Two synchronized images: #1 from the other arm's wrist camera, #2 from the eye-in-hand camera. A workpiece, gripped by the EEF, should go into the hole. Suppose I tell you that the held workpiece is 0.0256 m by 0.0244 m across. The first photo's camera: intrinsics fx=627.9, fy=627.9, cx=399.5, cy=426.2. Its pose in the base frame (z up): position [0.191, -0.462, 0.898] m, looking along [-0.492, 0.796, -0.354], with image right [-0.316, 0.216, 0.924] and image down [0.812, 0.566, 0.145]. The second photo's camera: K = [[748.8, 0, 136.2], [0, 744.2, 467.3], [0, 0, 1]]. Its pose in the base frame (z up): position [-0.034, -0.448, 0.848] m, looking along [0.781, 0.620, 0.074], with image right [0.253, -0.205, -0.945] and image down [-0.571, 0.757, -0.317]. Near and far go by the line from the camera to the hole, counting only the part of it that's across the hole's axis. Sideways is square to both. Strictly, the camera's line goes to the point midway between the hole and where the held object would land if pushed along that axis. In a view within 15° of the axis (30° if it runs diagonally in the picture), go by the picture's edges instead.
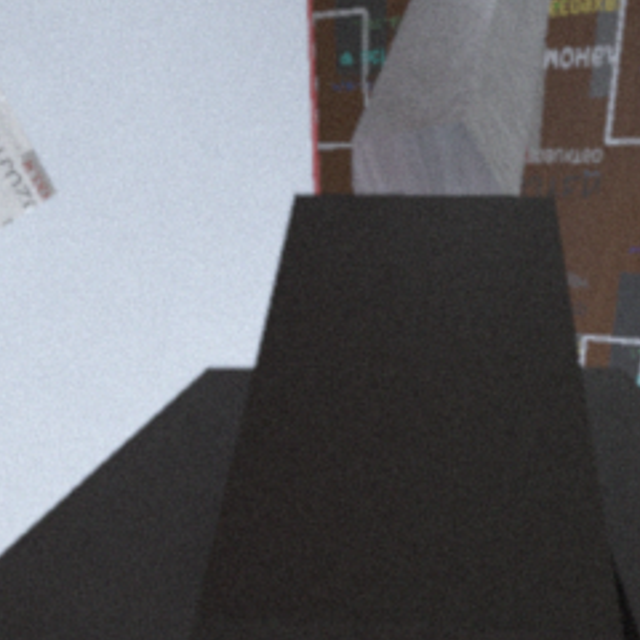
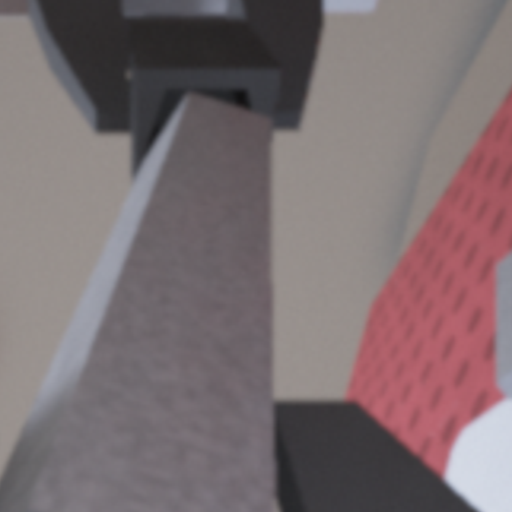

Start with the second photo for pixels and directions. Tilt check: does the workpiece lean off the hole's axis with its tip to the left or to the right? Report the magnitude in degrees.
Right, 8°

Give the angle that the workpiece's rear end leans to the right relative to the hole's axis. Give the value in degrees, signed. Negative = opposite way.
-8

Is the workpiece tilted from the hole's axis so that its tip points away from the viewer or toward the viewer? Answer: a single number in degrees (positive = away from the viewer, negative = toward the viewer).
5

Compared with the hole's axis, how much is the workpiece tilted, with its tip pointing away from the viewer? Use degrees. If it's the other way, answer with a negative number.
5

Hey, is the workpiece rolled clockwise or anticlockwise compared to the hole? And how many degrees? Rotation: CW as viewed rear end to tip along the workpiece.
Clockwise, 15°

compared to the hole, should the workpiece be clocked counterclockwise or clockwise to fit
counterclockwise

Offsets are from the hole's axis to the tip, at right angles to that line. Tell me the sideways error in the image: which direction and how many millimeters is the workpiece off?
Right, 0.7 mm

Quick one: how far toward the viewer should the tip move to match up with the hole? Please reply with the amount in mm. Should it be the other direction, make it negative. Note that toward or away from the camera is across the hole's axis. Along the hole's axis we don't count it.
-2.0

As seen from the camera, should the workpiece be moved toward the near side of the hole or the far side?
far
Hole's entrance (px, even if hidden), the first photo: (422, 293)
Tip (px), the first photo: (425, 199)
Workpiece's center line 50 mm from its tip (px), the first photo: (472, 35)
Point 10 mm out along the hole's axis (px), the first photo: (423, 244)
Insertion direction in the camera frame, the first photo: [-0.05, 0.82, -0.57]
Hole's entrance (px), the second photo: (203, 147)
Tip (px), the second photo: (211, 163)
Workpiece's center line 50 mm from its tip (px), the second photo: (190, 265)
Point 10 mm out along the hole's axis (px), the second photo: (207, 162)
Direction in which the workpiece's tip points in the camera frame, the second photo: [0.14, -0.61, 0.78]
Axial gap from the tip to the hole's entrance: 17.7 mm
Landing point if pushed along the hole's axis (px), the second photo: (203, 136)
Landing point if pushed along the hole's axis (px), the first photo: (422, 281)
